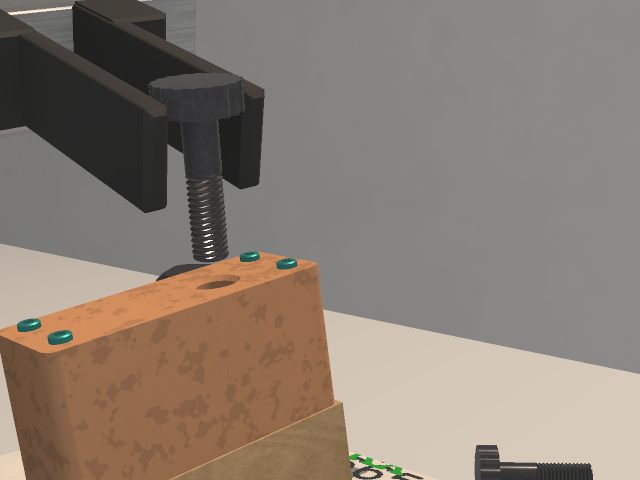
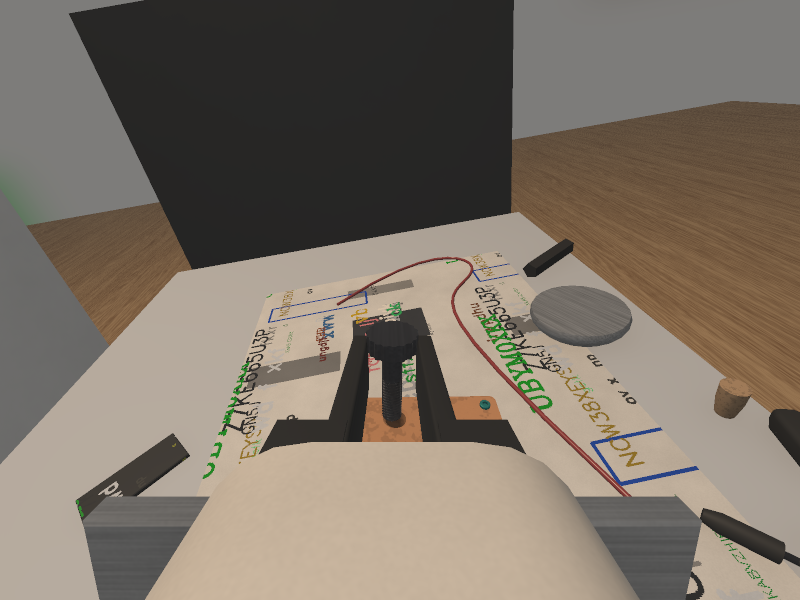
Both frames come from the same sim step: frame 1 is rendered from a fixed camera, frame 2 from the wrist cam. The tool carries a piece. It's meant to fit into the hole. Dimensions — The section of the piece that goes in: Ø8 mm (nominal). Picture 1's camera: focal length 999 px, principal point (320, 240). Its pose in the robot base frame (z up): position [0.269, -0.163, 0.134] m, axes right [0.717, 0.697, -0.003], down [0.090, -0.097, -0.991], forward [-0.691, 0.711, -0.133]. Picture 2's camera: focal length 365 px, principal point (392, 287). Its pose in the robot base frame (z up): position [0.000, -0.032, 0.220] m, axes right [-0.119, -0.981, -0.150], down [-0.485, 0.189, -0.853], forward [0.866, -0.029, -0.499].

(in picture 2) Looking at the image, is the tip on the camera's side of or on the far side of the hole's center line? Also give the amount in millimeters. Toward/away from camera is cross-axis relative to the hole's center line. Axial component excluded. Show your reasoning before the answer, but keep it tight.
Picture 2: tip at (391, 414), hole at (395, 417)
Picture 1: tip at (210, 256), hole at (214, 281)
Let g be the gap along the axis, d the offset away from picture 2's camera, and s the offset to the right in picture 2
s ≈ -1.6 mm
In picture 2 it looks 1.0 mm out along the axis: 0.65 g + 0.76 d + 0.01 s = 1.0
In picture 1 it looks 5.5 mm out along the axis: 0.97 g - 0.22 d - 0.13 s = 5.5
Solving: g = 4.8 mm, d = -2.8 mm
Answer: 2.8 mm to the camera's side
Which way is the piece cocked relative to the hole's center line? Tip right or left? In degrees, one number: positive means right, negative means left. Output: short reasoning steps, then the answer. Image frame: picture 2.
Tip at (391, 414)
30 mm back along its center line: (392, 351)
If it were straight, that would be at (391, 357)
The difference has a component of 0.2 px right
At about 2.71 px/mm, that's 0.2 / 2.71 = 0.1 mm
Its back end leans asin(0.1 / 30) = 0° that way
Answer: 0
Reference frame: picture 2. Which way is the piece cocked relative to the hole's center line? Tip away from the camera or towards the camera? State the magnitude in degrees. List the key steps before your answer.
If it were straight, the piece would be seen about 41° from end-on
It's seen about 48° from end-on
Its back end leans 48 - 41 = 7° away from the camera, so its tip points towards the camera
Answer: 7° towards
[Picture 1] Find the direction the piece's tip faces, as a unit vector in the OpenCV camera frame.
[0.04, 0.95, 0.32]
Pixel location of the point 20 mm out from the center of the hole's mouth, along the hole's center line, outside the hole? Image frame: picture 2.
(396, 382)
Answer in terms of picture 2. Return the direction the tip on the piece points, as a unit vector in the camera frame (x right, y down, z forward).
[0.00, 0.92, 0.39]
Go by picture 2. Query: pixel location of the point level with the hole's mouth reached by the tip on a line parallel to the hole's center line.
(391, 422)
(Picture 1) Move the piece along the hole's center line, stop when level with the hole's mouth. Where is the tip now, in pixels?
(214, 278)
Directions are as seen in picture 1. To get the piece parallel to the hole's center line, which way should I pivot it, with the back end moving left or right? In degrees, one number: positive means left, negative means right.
3
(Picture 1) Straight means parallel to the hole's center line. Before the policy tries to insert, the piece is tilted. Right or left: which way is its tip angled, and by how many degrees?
Left, 3 degrees
